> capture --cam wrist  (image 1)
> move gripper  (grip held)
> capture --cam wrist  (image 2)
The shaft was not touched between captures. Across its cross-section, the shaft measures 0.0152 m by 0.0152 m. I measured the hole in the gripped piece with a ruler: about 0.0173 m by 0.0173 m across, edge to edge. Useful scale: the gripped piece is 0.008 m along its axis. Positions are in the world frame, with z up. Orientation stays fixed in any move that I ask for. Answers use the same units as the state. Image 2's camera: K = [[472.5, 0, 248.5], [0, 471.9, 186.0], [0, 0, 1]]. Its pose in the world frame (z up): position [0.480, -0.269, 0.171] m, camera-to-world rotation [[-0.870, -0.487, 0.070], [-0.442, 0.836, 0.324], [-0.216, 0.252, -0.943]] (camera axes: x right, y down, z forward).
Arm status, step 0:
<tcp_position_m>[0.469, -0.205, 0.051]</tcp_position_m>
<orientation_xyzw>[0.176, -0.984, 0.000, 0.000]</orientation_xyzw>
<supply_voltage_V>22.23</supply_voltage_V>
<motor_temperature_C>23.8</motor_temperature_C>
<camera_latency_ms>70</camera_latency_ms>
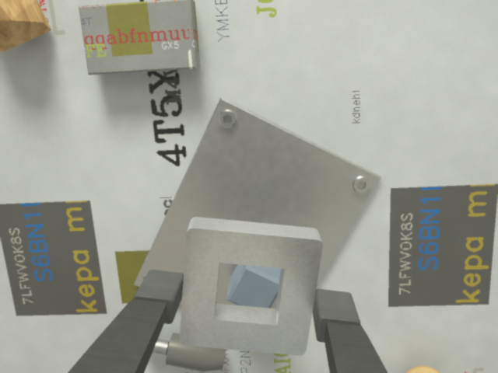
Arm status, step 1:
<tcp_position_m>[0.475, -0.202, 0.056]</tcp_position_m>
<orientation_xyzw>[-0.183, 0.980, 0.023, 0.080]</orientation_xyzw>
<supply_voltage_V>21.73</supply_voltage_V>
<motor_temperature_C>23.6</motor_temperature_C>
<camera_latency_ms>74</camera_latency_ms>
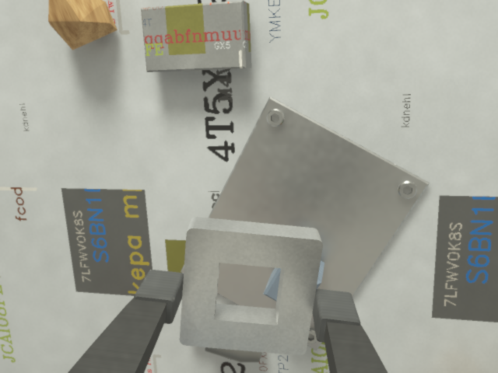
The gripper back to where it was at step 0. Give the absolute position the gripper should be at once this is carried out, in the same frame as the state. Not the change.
[0.469, -0.205, 0.051]
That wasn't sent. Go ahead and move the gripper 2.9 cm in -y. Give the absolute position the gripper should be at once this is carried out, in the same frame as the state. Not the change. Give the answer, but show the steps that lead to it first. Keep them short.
Now at [0.475, -0.202, 0.056]
Move by [0.000, -0.029, 0.000]
x: 0.475 + 0.000 = 0.475
y: -0.202 - 0.029 = -0.231
z: 0.056 + 0.000 = 0.056
Answer: [0.475, -0.231, 0.056]
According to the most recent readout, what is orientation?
[-0.183, 0.980, 0.023, 0.080]
